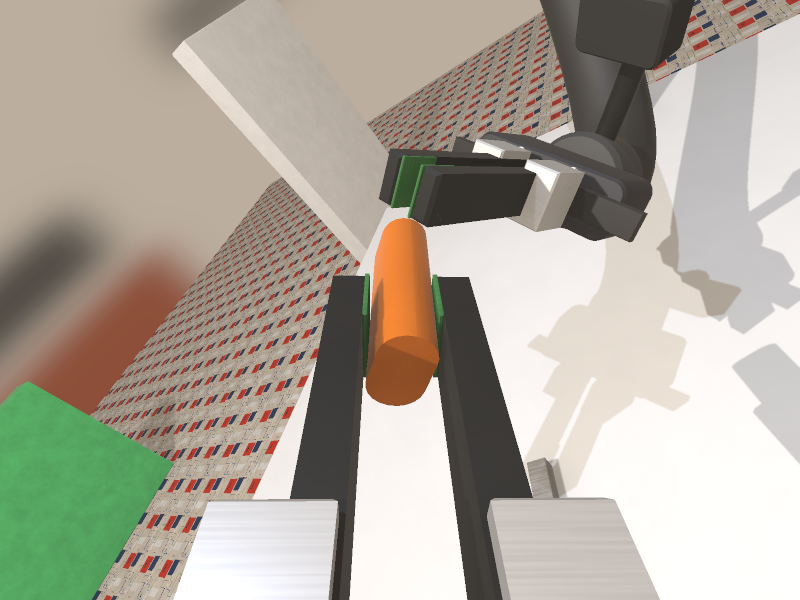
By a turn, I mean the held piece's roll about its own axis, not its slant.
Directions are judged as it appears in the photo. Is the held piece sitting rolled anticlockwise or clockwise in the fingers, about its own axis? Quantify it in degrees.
15.0° clockwise

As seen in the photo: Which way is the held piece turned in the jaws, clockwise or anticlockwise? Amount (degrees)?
15.0° clockwise

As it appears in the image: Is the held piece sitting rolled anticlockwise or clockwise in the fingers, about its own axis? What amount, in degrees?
15.0° clockwise

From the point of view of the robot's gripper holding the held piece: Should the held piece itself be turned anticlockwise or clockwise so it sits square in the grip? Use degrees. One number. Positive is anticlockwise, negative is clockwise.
15.0
